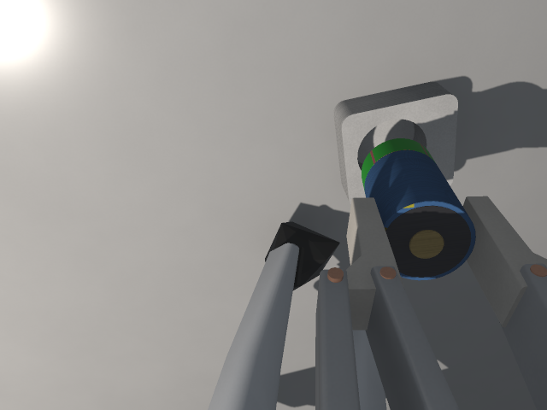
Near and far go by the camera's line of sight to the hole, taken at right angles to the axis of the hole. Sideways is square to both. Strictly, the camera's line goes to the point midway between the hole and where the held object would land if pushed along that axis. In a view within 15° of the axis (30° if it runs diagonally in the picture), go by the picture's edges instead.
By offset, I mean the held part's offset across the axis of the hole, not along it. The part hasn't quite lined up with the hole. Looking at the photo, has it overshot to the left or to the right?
It has overshot to the left.

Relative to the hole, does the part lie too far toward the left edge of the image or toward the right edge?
It lies too far toward the left edge.

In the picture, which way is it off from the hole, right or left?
left

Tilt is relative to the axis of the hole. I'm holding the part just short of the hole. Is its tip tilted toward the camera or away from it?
Away from the camera.

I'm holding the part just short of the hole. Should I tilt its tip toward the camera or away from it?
Toward the camera.

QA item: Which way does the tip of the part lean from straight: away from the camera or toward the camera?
The tip leans 10° away from the camera.

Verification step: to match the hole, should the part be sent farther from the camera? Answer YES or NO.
NO

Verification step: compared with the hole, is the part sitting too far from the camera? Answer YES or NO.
YES

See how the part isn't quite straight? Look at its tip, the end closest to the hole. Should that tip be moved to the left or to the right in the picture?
Left

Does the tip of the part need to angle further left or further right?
Further left

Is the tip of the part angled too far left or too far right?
Too far right
